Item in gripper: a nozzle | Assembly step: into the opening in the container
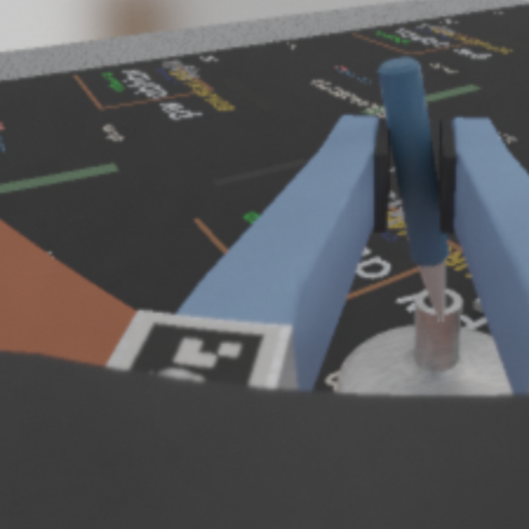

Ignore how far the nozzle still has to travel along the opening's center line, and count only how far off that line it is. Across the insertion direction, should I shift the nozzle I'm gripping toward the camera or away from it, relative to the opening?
I should shift it away from the camera.
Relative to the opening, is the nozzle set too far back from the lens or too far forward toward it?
Too far forward toward the lens, 9.2 mm.
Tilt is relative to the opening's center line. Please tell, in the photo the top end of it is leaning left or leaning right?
left
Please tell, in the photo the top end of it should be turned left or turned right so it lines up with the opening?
right
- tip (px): (441, 320)
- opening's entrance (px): (438, 300)
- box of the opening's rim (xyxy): [423, 292, 454, 309]
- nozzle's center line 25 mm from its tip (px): (425, 226)
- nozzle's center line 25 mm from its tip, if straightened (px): (445, 225)
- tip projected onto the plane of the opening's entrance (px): (441, 324)
